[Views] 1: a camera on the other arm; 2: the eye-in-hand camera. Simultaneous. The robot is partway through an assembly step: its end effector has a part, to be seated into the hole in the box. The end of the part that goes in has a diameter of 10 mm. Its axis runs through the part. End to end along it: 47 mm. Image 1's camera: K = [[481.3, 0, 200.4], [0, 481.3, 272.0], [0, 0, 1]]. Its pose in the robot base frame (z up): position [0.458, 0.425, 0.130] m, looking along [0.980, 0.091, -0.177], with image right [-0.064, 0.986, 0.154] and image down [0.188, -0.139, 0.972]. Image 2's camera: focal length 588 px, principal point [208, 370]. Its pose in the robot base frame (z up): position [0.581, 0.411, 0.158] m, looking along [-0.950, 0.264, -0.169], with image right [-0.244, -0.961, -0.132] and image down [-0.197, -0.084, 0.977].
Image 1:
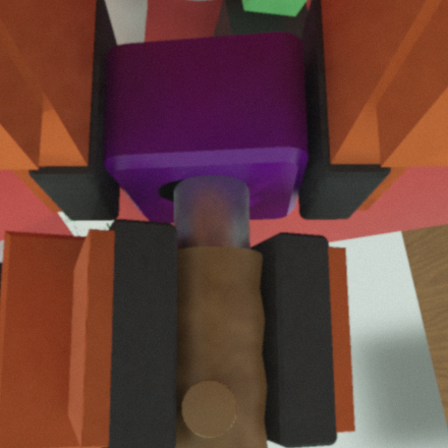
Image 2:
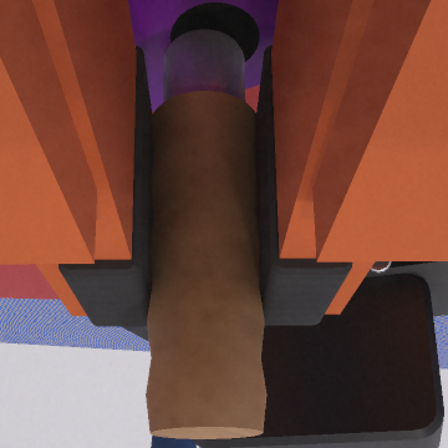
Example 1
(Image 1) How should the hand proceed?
Shift the part 2.1 mm to the left and 2.3 mm further from the camera. Then push it straight in.
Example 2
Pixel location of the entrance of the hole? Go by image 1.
[195, 192]
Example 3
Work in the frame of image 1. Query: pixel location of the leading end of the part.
[211, 188]
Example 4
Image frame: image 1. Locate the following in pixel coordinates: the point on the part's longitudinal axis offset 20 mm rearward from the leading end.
[213, 338]
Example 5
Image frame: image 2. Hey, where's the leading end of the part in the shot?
[204, 58]
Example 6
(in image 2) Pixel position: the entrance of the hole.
[214, 39]
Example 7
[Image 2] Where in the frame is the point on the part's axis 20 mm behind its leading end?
[205, 206]
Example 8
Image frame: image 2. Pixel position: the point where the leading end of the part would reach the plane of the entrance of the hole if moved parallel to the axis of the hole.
[204, 57]
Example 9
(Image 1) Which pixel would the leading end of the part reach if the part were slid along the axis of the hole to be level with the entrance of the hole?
[211, 186]
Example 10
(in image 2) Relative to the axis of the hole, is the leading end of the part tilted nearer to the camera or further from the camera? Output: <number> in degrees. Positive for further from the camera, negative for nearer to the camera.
-1
